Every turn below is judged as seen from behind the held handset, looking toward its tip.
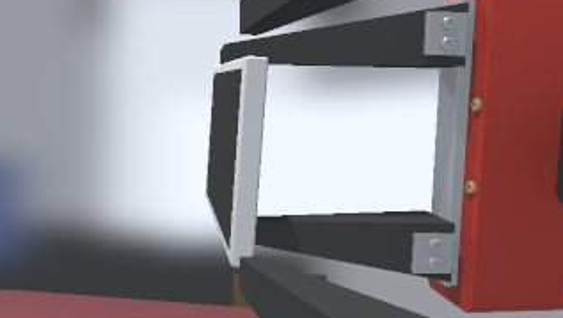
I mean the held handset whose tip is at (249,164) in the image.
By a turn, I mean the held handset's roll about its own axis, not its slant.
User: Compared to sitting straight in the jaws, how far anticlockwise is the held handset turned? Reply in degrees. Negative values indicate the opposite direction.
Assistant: 2.8
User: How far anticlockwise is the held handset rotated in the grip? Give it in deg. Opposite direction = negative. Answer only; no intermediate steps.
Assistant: 2.8
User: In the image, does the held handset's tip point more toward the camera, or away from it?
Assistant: Toward
